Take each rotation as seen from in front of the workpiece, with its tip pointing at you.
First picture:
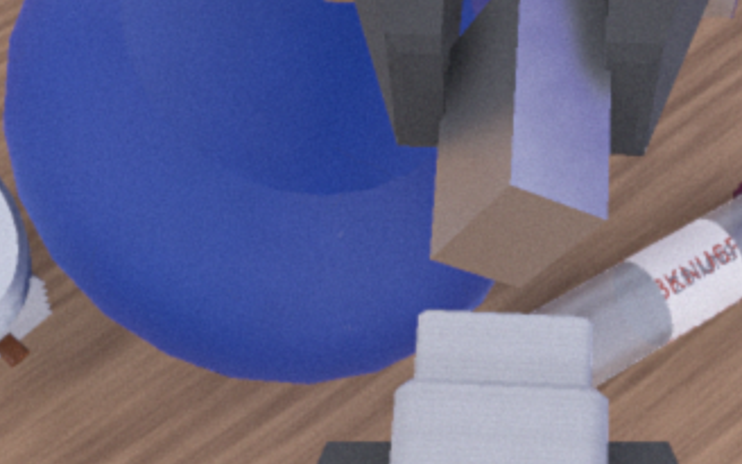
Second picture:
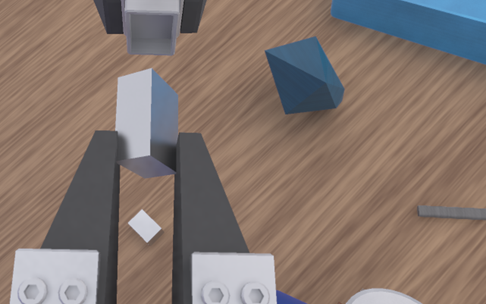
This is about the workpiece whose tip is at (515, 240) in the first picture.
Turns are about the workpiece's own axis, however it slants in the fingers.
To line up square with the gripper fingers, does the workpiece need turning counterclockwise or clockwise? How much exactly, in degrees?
counterclockwise, 30°
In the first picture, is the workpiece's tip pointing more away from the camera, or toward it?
toward
